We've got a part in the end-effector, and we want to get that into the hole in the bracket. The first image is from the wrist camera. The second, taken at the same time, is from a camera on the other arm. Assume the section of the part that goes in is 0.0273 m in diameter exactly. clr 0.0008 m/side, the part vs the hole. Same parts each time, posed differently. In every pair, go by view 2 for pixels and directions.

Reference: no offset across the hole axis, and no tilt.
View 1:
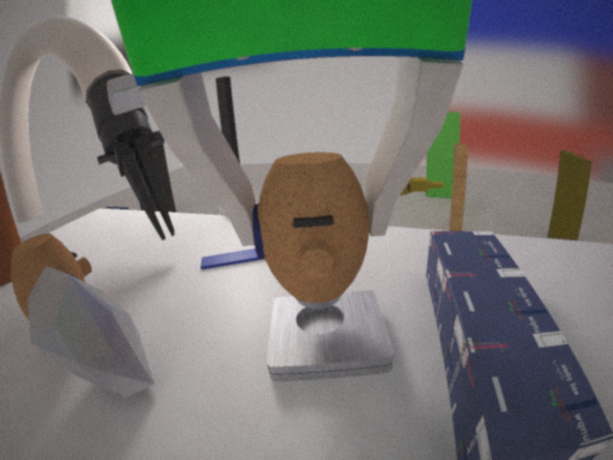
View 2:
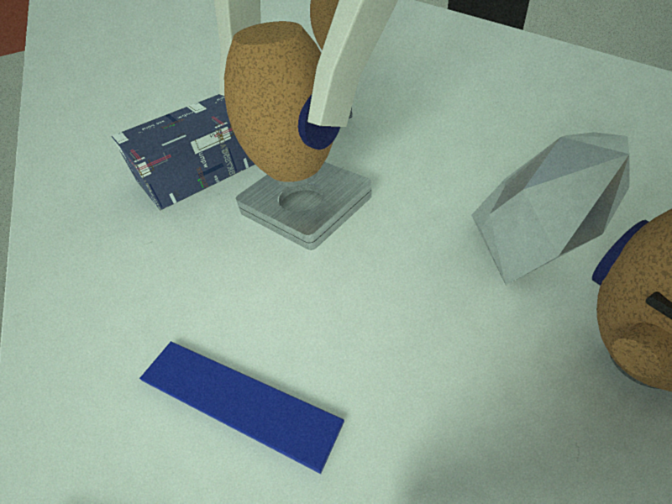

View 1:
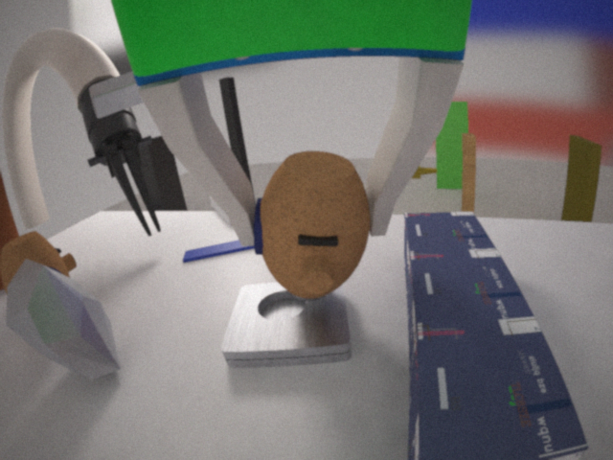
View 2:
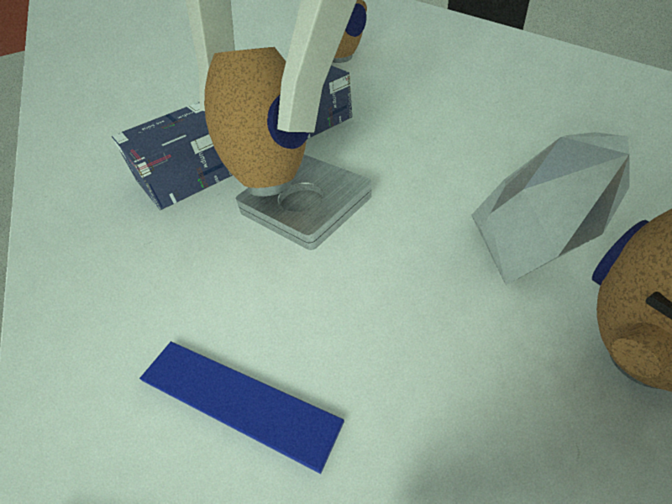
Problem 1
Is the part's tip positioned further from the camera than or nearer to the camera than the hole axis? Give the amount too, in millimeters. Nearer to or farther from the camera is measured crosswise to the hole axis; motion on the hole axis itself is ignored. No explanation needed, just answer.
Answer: further, 6.9 mm
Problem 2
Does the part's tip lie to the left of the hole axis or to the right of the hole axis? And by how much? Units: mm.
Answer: left, 17.8 mm
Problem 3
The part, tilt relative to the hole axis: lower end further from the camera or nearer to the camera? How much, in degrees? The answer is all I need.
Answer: nearer, 17.4°
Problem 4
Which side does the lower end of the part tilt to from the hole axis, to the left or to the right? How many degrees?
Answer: left, 3.6°
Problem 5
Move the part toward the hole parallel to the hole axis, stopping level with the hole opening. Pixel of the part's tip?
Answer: [272, 196]
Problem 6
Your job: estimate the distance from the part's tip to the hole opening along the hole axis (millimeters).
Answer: 5.8 mm
